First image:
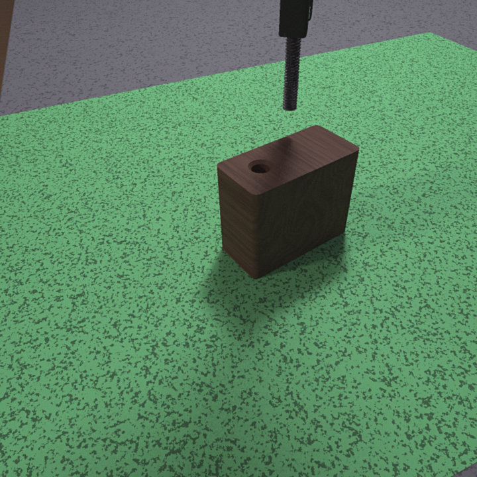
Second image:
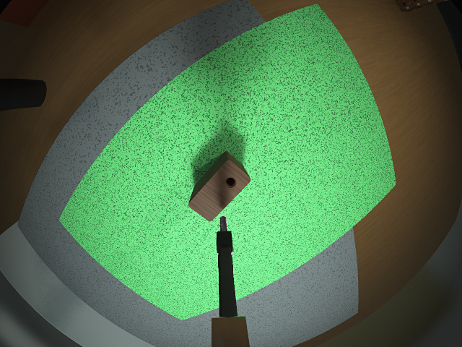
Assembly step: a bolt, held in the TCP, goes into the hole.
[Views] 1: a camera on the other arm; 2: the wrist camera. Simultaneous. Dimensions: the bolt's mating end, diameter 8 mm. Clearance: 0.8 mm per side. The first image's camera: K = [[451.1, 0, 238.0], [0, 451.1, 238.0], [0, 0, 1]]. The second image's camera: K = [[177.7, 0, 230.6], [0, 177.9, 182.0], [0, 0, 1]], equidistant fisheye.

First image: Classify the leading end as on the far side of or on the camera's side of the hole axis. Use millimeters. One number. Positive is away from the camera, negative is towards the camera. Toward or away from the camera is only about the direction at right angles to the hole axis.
+34.8
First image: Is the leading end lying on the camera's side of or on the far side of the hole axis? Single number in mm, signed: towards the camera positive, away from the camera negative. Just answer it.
-34.8
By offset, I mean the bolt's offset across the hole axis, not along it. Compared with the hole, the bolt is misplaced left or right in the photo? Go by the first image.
Right
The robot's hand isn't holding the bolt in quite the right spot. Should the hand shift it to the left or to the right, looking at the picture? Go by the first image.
It should shift it to the left.
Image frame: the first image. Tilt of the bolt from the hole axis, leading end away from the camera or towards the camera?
towards
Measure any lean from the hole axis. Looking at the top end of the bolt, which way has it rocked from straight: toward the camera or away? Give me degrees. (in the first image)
Away from the camera, 6°
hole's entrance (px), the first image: (260, 166)
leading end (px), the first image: (289, 108)
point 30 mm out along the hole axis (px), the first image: (261, 110)
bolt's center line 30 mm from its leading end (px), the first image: (292, 50)
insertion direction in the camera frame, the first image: [0.03, 0.75, 0.66]
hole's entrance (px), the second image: (230, 182)
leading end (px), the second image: (223, 218)
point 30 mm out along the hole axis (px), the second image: (232, 193)
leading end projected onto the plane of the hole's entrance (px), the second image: (222, 212)
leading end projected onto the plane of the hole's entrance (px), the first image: (288, 133)
